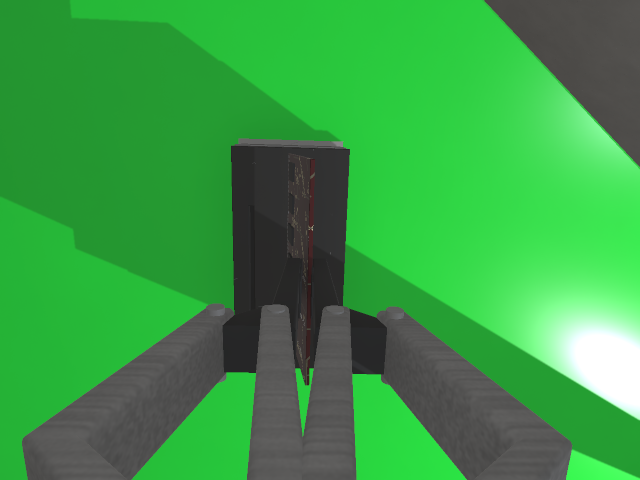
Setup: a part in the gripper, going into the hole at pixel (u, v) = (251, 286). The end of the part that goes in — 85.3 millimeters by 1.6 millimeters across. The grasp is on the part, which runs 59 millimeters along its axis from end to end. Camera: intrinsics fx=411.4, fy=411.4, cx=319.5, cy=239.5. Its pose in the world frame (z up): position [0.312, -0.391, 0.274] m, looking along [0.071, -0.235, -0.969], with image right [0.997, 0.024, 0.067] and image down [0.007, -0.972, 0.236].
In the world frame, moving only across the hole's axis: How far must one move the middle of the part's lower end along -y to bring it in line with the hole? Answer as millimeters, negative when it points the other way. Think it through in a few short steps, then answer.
Move right ≈ -14.8 mm, along [0.99, -0.17, 0.00]
Move farther from the camera ≈ 30.1 mm, along [-0.17, -0.99, 0.00]
y: -14.8 × -0.17 + 30.1 × -0.99 = -27.3 mm
So: +27.3
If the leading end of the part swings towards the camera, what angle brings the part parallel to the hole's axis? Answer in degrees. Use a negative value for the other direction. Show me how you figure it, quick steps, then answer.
Leading end at [289, 241]
50 mm back along its center line: [305, 272]
If it were straight, that would be at [288, 273]
The difference has a component of 3.3 px closer to the camera
At about 2.53 px/mm, that's 3.3 / 2.53 = 1.3 mm
Its tail end leans asin(1.3 / 50) = 1° that way, so its leading end points farther from the camera
So: +1
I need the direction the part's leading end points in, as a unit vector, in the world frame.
[-0.13, 0.00, -0.99]
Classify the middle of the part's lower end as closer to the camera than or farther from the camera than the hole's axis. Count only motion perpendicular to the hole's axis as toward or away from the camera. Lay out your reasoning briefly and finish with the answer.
Leading end at [289, 241], hole at [251, 286]
Gap along the axis ≈ 10.9 mm
Pushed straight in, it lands at [289, 236]
Its miss has a component of 54.9 px closer to the camera
Scale that way ≈ 1.82 px/mm
Offset = 54.9 / 1.82 = 30.2 mm
So: Closer
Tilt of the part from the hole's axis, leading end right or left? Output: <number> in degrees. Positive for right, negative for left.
-7
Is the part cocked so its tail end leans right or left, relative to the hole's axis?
Right
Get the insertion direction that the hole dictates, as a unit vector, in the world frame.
[0.00, 0.00, -1.00]
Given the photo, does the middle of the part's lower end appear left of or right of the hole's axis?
Right
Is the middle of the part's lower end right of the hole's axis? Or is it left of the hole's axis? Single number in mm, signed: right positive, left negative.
+14.8
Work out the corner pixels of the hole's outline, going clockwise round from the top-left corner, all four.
[249, 209], [253, 209], [254, 356], [250, 356]
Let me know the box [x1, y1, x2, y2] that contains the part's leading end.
[286, 158, 291, 318]
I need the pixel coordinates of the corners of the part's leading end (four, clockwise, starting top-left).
[288, 158], [291, 158], [289, 317], [286, 318]
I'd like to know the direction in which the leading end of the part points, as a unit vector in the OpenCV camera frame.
[-0.20, -0.23, 0.95]
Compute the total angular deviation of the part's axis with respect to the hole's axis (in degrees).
8°
